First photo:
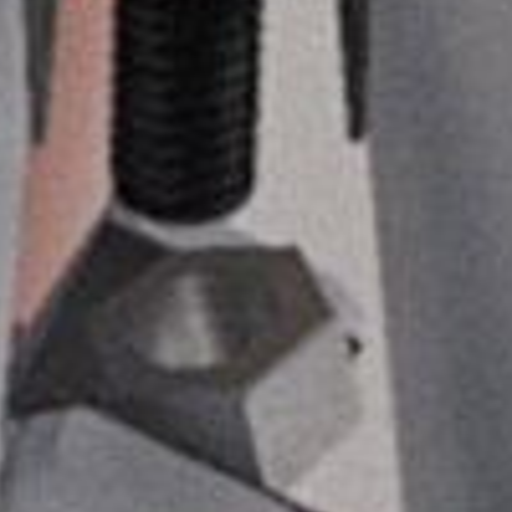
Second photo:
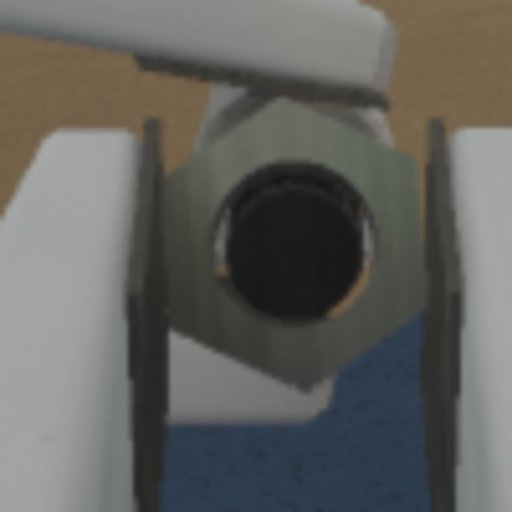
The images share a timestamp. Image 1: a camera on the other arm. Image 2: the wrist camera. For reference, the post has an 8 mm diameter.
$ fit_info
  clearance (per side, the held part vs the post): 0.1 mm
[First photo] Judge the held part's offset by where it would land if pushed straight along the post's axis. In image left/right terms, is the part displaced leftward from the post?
No
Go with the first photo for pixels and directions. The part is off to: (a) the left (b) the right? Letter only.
b
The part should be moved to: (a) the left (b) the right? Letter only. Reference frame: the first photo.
a
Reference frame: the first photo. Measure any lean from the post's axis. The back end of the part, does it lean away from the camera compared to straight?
No
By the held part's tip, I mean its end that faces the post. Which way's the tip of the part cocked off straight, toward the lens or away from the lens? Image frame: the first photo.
Away
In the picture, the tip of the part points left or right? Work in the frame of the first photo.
left
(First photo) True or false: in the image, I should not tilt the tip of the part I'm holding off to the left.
True
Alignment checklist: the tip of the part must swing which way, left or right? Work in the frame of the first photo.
right
